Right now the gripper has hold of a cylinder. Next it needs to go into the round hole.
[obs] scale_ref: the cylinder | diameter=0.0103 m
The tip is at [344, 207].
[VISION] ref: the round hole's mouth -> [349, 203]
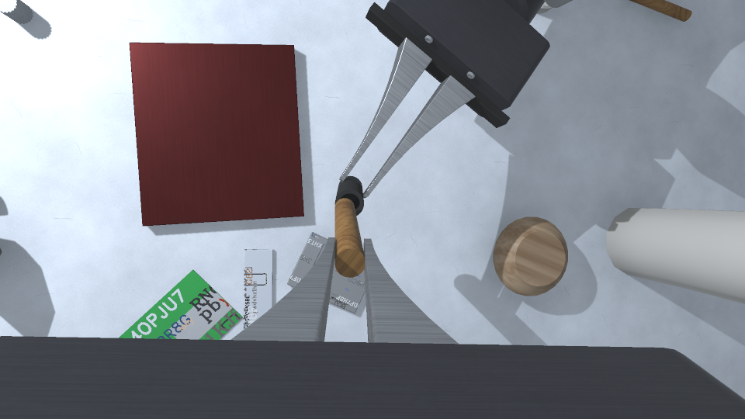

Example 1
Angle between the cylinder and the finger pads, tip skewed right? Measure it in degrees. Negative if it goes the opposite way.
-3
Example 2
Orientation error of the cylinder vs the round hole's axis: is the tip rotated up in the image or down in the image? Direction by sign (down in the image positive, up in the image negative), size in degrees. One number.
0
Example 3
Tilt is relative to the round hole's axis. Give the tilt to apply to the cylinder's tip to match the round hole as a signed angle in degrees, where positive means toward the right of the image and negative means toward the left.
+3°
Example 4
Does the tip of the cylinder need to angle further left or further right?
Further right
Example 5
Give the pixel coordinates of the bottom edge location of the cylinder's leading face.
[344, 217]
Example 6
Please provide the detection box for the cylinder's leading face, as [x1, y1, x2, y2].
[334, 198, 354, 217]
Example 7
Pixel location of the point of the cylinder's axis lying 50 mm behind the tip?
[347, 235]
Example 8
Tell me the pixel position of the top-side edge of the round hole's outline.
[349, 193]
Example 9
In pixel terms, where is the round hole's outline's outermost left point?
[339, 203]
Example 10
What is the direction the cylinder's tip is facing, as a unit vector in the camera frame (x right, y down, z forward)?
[-0.09, -0.23, 0.97]
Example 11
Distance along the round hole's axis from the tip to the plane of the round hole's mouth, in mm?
Can't tell exactly when looking along the axis: roughly 0 to 14 mm. A side view would help.
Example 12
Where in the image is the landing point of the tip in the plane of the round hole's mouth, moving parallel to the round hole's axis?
[344, 205]
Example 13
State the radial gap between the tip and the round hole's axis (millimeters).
2.7 mm
